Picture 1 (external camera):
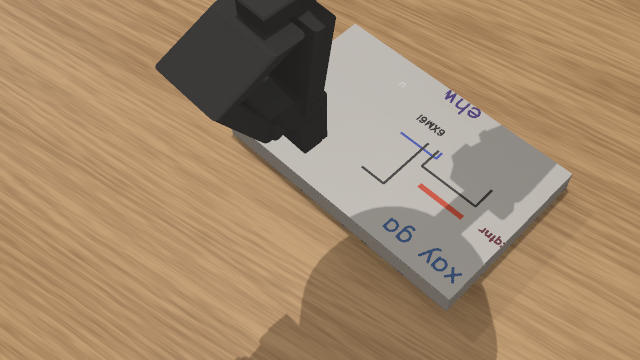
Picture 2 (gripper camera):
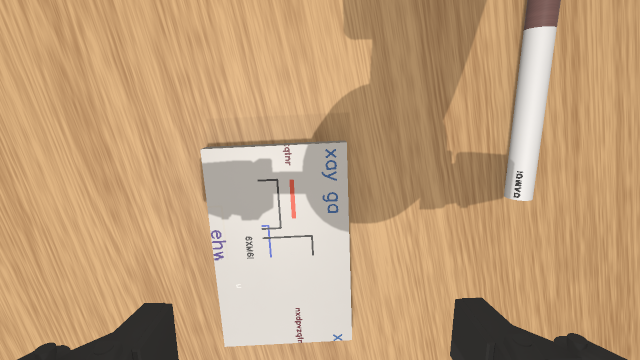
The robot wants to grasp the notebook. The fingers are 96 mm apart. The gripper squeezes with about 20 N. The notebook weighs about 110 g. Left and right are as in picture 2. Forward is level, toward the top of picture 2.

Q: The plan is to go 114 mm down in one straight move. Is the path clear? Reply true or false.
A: false
